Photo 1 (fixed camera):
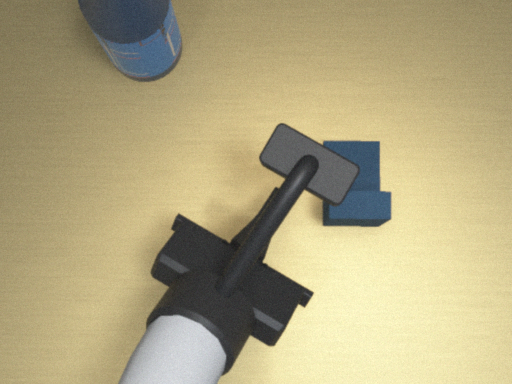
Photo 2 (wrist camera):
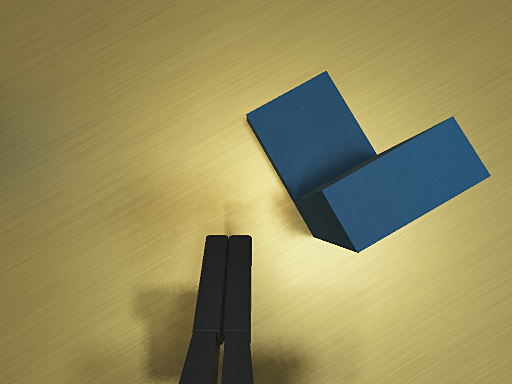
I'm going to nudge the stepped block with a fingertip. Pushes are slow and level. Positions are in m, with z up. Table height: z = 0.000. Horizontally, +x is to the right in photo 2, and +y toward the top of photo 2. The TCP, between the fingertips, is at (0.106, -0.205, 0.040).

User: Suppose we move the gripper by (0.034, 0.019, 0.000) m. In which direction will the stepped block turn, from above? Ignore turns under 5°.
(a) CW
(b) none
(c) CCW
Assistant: b

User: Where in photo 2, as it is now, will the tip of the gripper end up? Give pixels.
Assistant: (313, 195)

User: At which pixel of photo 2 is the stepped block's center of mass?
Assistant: (348, 175)

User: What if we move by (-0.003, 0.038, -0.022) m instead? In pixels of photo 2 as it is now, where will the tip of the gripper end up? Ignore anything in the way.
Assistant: (227, 159)

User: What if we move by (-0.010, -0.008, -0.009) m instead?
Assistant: (207, 260)

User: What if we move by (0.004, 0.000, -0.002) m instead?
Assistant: (239, 243)

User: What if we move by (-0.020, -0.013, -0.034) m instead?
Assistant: (194, 264)

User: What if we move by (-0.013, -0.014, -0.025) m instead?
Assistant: (207, 269)
